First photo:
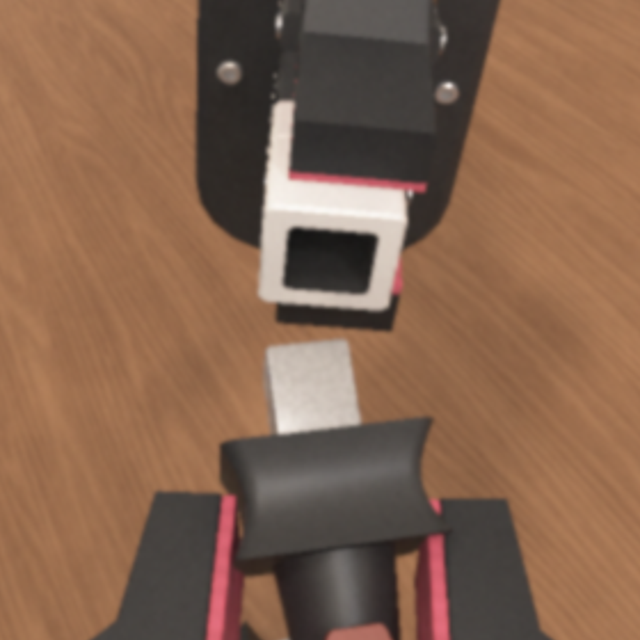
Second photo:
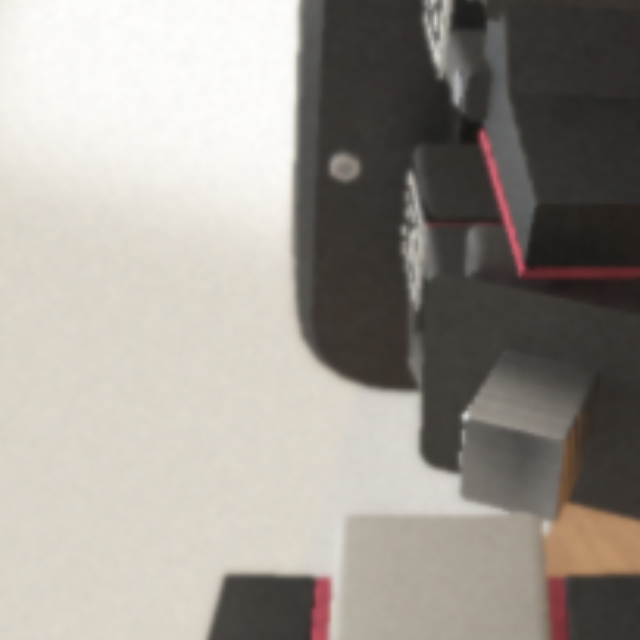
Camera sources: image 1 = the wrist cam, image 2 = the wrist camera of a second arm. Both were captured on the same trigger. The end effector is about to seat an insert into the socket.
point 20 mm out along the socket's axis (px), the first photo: (326, 377)
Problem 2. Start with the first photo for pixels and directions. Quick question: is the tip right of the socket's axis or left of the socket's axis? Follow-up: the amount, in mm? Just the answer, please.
left, 3 mm
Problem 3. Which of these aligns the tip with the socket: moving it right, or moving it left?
right
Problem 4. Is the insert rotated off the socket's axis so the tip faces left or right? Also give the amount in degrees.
left, 10 degrees
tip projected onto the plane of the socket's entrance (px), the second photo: (514, 557)
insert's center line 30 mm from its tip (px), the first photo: (336, 576)
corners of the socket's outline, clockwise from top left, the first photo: (287, 225), (380, 233), (368, 295), (281, 288)
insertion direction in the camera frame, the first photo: [0.02, -0.77, 0.64]
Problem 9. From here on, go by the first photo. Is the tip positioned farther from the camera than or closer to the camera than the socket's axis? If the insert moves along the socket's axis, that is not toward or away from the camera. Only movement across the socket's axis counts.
farther
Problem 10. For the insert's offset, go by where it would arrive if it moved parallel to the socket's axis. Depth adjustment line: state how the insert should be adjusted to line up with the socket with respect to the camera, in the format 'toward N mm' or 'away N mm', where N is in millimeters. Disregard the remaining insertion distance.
toward 7 mm
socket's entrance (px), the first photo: (329, 261)
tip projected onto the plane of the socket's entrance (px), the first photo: (306, 294)
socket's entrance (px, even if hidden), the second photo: (440, 574)
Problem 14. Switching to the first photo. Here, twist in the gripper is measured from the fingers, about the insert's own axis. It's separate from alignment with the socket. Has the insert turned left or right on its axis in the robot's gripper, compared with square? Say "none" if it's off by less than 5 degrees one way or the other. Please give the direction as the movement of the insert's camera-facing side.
right
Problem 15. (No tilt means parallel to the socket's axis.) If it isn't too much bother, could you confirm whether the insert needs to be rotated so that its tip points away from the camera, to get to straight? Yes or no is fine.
Yes
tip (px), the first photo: (303, 355)
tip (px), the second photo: (510, 471)
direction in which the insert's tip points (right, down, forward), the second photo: [-0.34, 0.48, -0.81]
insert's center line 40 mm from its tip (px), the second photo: (603, 297)
